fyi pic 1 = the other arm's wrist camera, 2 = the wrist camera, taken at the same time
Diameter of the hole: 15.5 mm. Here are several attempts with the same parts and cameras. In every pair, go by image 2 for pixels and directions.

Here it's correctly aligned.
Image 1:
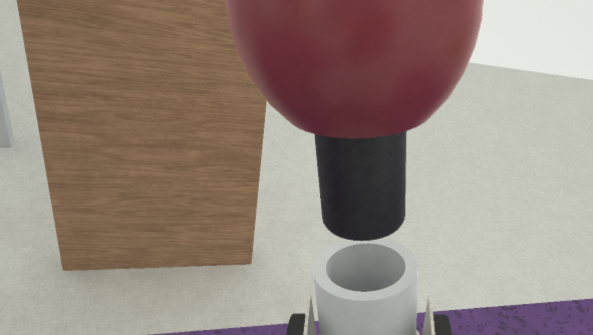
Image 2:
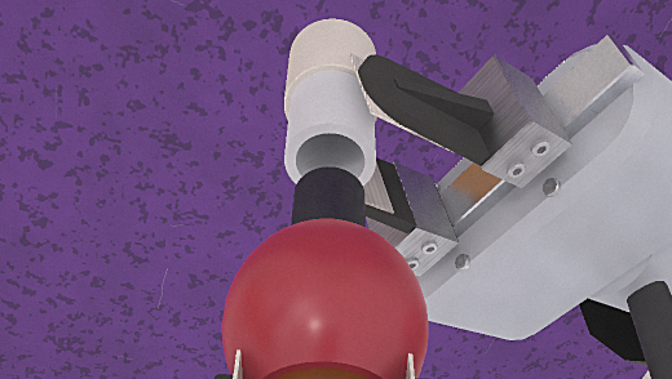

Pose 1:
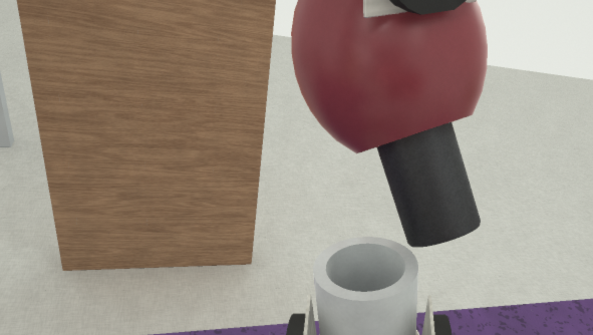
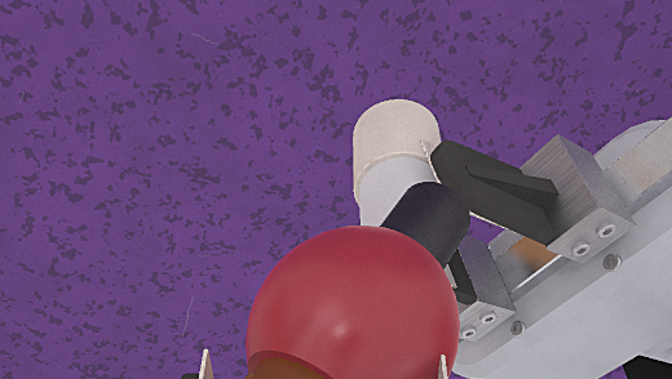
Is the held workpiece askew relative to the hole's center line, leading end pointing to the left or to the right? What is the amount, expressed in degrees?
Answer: right, 29 degrees
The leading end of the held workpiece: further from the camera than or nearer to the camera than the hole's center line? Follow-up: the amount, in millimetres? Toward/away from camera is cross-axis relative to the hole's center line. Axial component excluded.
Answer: nearer, 14.7 mm
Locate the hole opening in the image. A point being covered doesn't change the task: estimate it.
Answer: [406, 251]

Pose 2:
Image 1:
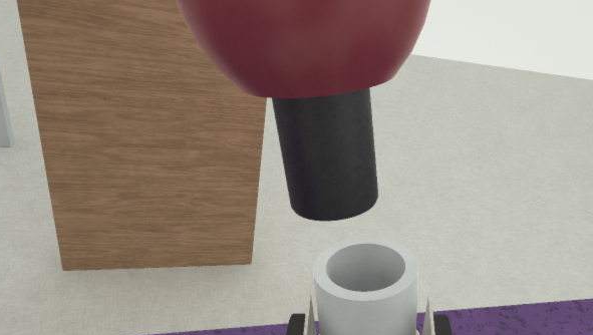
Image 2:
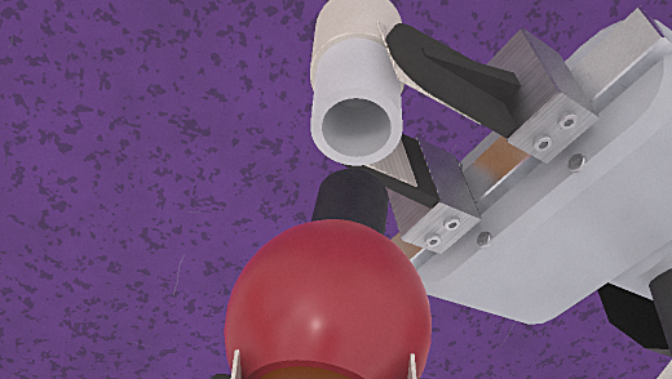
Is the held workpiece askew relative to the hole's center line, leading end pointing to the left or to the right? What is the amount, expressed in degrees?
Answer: right, 6 degrees
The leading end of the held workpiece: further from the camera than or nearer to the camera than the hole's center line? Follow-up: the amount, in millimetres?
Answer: further, 5.6 mm
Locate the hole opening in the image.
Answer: [356, 128]

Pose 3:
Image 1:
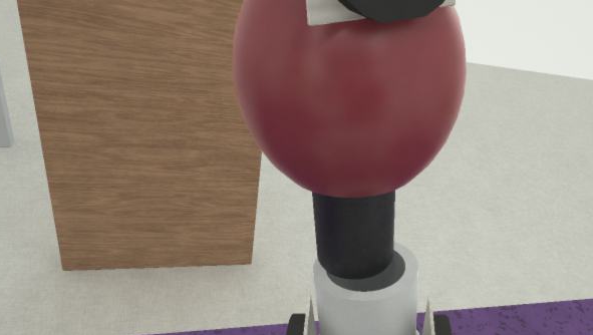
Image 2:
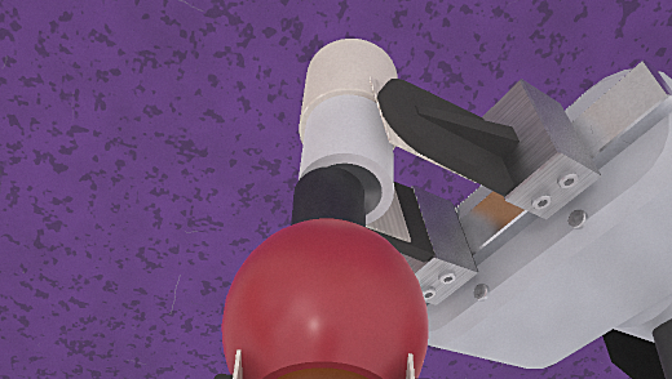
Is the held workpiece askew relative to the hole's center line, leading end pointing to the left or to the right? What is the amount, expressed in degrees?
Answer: left, 2 degrees
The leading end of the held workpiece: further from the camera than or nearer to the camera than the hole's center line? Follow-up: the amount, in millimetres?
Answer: further, 0.3 mm
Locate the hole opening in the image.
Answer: [345, 192]
